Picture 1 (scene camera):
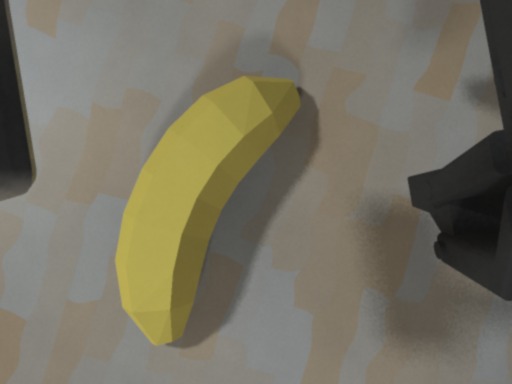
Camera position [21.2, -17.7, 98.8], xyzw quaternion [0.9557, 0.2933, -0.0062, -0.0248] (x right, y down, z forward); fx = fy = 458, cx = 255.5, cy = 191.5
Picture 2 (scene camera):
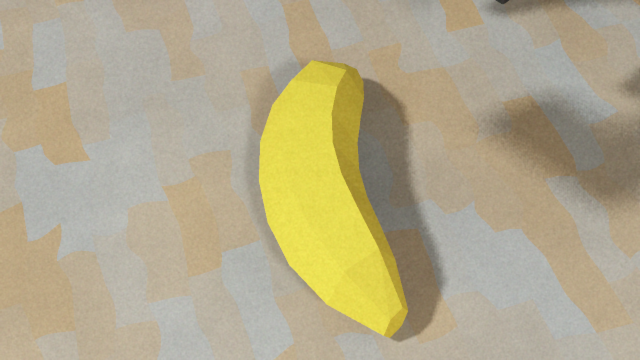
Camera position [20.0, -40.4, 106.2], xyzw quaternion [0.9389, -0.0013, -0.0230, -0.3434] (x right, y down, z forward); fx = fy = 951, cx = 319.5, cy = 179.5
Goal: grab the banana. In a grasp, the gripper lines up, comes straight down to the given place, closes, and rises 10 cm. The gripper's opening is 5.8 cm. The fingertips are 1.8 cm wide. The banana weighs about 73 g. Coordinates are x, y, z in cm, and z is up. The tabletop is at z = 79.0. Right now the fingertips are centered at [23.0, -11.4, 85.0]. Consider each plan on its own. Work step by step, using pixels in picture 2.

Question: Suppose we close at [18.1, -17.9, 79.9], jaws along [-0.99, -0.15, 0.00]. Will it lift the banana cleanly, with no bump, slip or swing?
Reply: Open fingertips: [227, 185] and [385, 163]
Their height above the table: 0.9 cm
Way in: clear.
The fingers overlap it by 2.2 cm from their tips.
Width at the pads: 3.7 cm
Once gripped, the pads press on it about 5° from head-on.
Weight: about 73 g
Center of mass: [322, 175], 0.6 cm horizontally from the middle of where it's gripped
The pads can hold that.
Answer: Yes.

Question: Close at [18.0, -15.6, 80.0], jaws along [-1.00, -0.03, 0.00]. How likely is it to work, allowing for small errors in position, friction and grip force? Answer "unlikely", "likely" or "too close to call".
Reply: Open fingertips: [228, 129] and [381, 123]
Their height above the table: 1.0 cm
Way in: clear.
The fingers overlap it by 2.1 cm from their tips.
Width at the pads: 3.6 cm
Once gripped, the pads press on it about 5° from head-on.
Weight: about 73 g
Center of mass: [322, 175], 3.0 cm horizontally from the middle of where it's gripped
The pads can hold that.
Answer: likely

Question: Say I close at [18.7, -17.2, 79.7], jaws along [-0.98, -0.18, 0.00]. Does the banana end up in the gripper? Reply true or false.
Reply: Open fingertips: [245, 176] and [399, 152]
Their height above the table: 0.7 cm
Way in: clear.
The fingers overlap it by 2.4 cm from their tips.
Width at the pads: 3.9 cm
Once gripped, the pads press on it about 5° from head-on.
Weight: about 73 g
Center of mass: [322, 175], 1.4 cm horizontally from the middle of where it's gripped
The pads can hold that.
Answer: true
